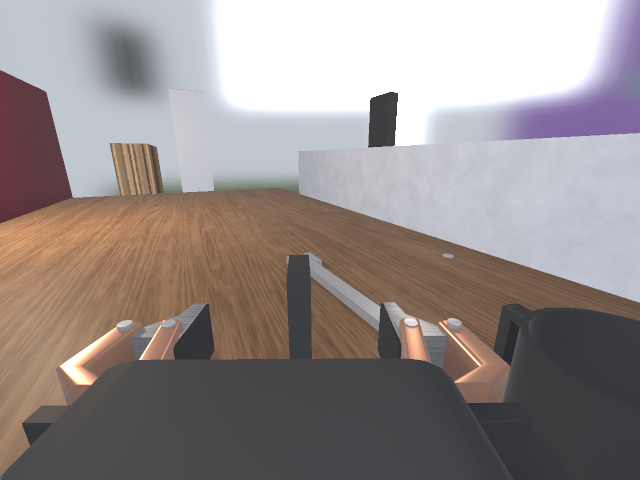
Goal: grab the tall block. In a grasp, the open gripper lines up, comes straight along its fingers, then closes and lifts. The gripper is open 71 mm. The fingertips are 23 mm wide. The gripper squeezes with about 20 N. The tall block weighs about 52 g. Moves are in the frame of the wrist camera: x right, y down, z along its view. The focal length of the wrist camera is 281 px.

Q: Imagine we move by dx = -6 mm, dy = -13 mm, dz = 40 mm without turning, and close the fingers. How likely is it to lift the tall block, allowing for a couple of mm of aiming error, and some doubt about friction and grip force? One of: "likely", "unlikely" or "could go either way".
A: unlikely

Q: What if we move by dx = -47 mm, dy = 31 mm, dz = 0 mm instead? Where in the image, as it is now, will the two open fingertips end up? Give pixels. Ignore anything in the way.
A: (101, 399) and (268, 398)

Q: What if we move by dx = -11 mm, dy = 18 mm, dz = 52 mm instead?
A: (226, 329) and (342, 329)
